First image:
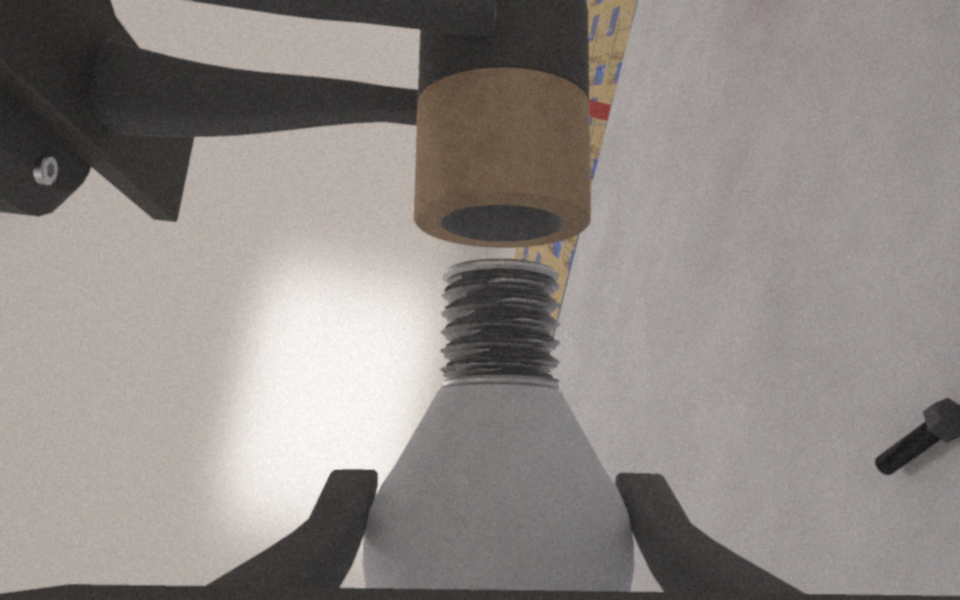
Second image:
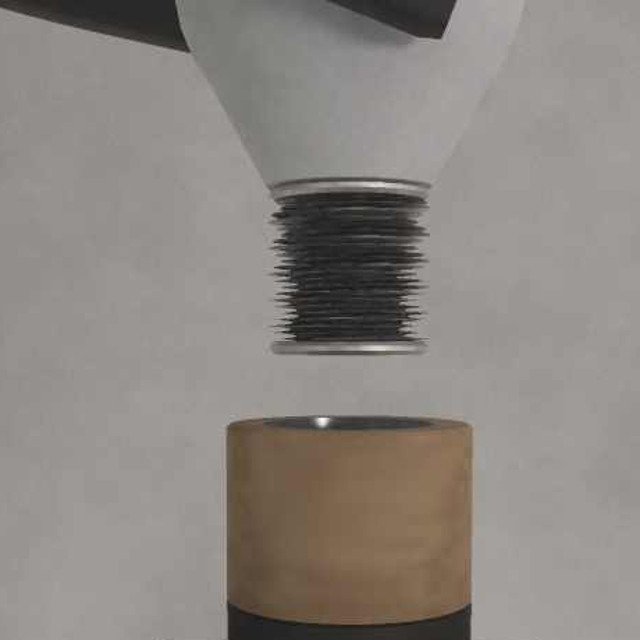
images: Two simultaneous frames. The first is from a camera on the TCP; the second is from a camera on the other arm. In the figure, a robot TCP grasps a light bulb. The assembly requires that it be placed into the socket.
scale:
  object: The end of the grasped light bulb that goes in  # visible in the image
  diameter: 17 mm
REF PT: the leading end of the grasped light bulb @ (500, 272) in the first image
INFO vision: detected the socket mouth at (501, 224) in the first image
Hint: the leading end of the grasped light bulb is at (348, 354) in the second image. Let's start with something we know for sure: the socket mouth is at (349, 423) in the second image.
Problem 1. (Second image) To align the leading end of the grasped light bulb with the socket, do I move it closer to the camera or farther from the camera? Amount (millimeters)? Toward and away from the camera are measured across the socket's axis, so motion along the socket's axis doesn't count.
0 mm
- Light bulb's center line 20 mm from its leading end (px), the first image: (499, 413)
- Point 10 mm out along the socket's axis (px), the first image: (501, 292)
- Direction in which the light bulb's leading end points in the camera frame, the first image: [0.01, -0.98, 0.22]
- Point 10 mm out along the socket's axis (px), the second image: (349, 326)
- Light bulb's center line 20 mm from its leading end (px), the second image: (349, 157)
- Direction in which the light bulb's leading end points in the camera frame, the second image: [0.00, 1.00, 0.07]
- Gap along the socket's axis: 7 mm
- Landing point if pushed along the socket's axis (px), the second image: (348, 423)
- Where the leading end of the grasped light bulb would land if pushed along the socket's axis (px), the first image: (501, 224)
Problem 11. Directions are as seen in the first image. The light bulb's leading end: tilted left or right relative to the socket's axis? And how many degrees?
0°
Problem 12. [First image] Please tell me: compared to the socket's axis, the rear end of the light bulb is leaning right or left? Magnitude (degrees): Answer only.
0°
